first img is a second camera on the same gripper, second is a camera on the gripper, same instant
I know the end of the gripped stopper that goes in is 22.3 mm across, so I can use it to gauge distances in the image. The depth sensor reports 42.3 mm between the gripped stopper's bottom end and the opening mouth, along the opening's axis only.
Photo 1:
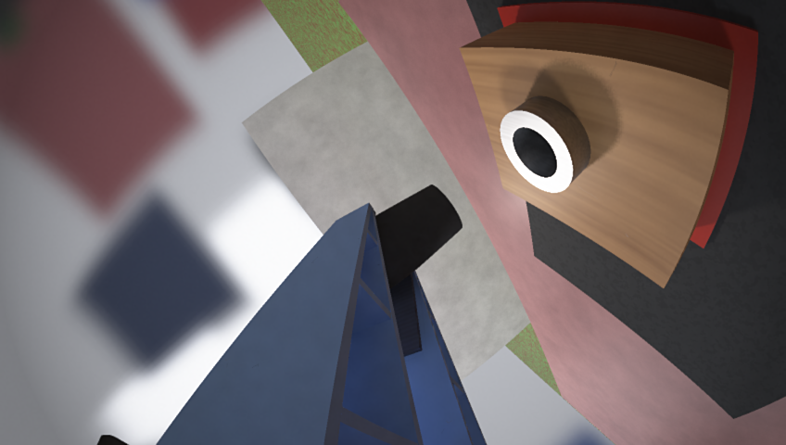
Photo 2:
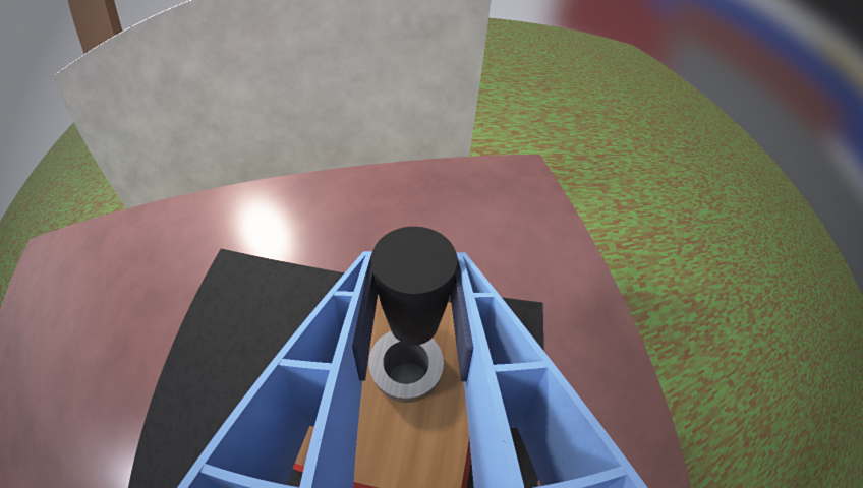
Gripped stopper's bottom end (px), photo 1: (445, 206)
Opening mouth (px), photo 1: (534, 153)
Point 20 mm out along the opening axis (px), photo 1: (500, 181)
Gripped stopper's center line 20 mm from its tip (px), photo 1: (397, 241)
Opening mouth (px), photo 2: (406, 361)
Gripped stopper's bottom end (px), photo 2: (414, 323)
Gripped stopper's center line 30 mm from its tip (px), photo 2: (414, 277)
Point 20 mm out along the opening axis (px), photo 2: (404, 348)
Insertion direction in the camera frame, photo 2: [-0.04, 0.61, 0.79]
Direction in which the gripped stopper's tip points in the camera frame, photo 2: [-0.05, 0.66, 0.75]
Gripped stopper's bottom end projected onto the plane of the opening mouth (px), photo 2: (414, 357)
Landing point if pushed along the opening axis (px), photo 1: (526, 143)
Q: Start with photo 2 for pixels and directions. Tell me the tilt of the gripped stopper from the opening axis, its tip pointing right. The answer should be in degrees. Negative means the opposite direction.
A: 0
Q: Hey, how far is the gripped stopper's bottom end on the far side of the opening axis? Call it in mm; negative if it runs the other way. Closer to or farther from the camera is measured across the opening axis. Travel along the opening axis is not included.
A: 2.3
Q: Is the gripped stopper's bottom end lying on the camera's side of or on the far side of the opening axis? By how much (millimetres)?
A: Far side, 2.3 mm
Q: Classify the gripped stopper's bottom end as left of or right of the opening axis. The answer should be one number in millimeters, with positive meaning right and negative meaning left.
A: 4.1
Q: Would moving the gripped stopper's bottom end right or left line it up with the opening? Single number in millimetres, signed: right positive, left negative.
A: -4.1
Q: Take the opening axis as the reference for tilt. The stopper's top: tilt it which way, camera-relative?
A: Toward the camera.
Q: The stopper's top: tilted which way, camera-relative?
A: Away from the camera.
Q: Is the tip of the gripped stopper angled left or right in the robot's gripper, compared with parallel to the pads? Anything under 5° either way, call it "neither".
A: neither
